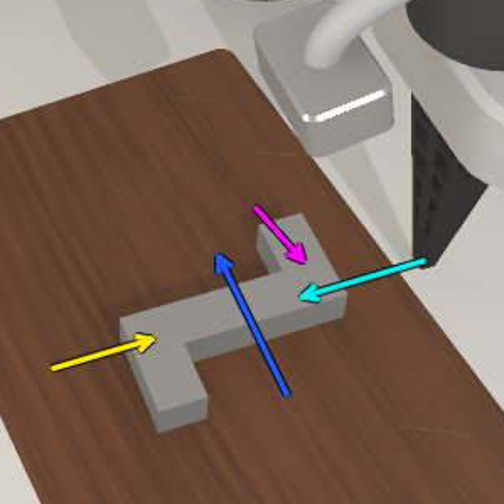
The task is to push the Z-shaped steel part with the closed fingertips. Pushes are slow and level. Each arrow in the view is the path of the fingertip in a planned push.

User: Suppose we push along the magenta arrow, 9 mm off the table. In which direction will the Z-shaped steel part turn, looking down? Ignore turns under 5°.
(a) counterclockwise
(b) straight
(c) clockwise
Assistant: c
